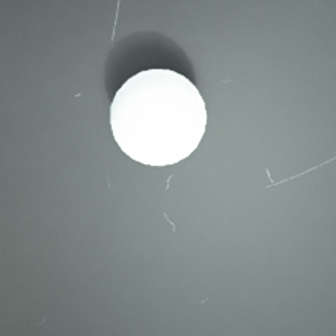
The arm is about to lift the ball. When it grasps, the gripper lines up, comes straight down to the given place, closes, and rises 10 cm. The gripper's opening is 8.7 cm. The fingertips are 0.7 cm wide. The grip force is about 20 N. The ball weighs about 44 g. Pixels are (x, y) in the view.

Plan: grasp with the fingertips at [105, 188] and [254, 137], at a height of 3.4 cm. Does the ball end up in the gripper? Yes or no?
No
